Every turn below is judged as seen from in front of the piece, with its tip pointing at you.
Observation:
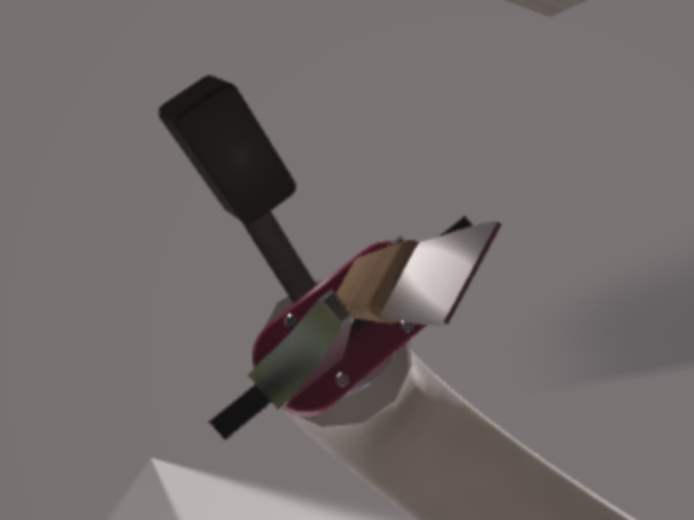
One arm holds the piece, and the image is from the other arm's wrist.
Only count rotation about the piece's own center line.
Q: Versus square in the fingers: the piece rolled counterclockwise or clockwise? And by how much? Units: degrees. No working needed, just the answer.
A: counterclockwise, 22°
